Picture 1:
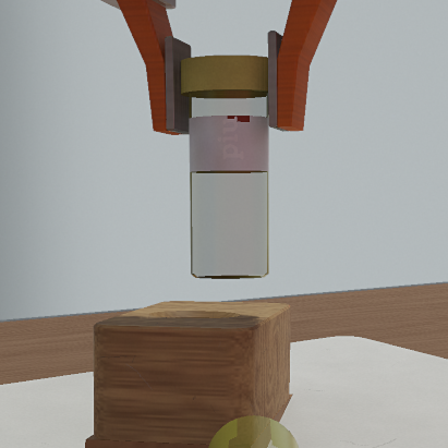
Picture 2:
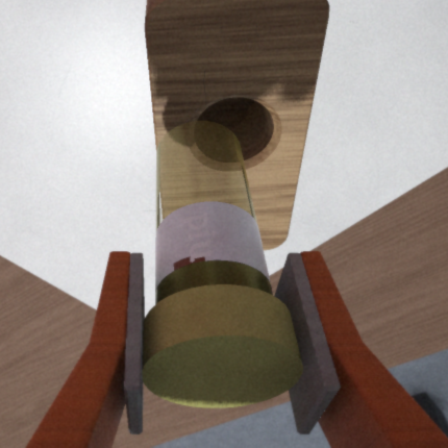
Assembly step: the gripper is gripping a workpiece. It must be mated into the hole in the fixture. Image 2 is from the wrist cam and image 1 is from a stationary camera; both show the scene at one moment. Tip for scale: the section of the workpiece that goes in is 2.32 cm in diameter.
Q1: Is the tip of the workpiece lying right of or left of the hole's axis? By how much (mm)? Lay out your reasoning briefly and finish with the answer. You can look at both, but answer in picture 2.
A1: Leading end at (198, 154), hole at (234, 135)
Gap along the axis ≈ 11.6 mm
Pushed straight in, it lands at (196, 129)
Its miss has a component of 36.7 px left
Scale that way ≈ 3.42 px/mm
Offset = 36.7 / 3.42 = 10.7 mm
Answer: 10.7 mm left
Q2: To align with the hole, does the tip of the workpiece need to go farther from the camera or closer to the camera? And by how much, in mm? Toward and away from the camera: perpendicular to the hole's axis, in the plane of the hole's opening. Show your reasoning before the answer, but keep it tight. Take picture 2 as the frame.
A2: Picture 2: leading end at (198, 154), hole at (234, 135)
Picture 1: leading end at (229, 277), hole at (194, 314)
Let g be the gap along the axis, d the offset away from picture 2's camera, and s the offset to the right in picture 2
s ≈ -10.7 mm
In picture 2 it looks 2.9 mm out along the axis: 0.6 g + 0.8 d + 0.05 s = 2.9
In picture 1 it looks 11.1 mm out along the axis: 1.0 g + 0.08 d + 0.01 s = 11.1
Solving: g = 11.6 mm, d = -4.4 mm
Answer: 4.4 mm farther
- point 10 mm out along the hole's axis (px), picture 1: (194, 281)
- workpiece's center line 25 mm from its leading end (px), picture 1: (229, 191)
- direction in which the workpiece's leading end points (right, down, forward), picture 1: [0.01, 0.99, 0.12]
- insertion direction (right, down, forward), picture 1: [-0.01, 0.99, 0.12]
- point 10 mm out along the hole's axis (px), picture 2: (237, 157)
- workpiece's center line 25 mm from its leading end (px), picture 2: (205, 220)
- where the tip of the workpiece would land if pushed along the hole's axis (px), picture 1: (229, 316)
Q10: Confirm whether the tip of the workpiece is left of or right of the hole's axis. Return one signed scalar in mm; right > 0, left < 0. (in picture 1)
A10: 10.4
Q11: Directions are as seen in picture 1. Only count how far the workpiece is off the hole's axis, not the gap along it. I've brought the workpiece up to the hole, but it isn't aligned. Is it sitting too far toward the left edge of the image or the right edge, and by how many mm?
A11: The right edge, 10.4 mm
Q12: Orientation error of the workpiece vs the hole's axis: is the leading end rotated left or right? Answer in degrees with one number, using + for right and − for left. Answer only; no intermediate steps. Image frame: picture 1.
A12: 1
